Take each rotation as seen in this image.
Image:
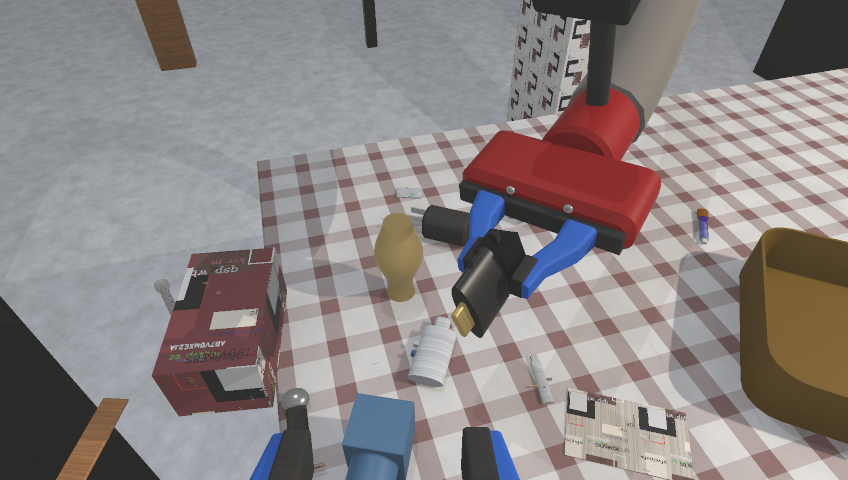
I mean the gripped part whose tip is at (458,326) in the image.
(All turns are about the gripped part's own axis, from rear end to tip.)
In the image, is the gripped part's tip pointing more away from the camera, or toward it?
toward

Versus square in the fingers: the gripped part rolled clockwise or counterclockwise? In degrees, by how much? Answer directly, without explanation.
counterclockwise, 18 deg
